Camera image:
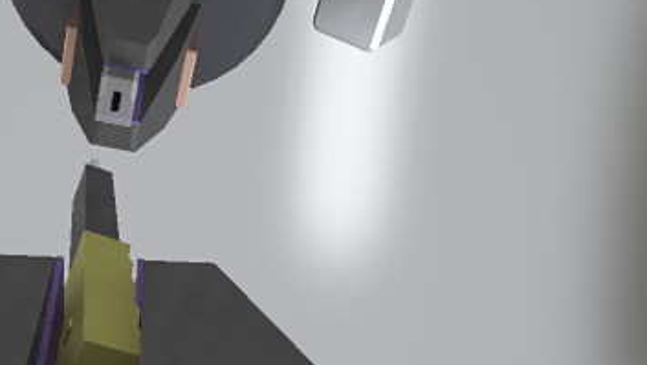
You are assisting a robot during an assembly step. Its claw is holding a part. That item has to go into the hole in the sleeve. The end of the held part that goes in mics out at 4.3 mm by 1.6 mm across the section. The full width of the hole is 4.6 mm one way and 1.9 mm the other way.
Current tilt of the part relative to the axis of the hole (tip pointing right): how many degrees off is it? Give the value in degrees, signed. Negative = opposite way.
-3

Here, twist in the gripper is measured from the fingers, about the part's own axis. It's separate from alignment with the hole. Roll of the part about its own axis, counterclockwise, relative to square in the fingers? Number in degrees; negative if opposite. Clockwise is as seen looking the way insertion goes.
-17

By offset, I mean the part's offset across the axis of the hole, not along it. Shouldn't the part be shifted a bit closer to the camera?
No

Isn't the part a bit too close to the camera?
Yes

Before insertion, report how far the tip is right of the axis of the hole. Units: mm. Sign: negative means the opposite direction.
-1.8

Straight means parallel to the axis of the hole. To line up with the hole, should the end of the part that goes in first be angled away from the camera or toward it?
toward

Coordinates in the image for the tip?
(91, 170)

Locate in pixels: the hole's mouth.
(116, 101)

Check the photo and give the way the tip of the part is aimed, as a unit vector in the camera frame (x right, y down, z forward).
[-0.10, -0.32, 0.94]

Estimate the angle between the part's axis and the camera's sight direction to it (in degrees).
13°

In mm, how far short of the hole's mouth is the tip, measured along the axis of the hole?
42.9 mm

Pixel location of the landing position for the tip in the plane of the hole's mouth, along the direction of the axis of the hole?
(112, 78)
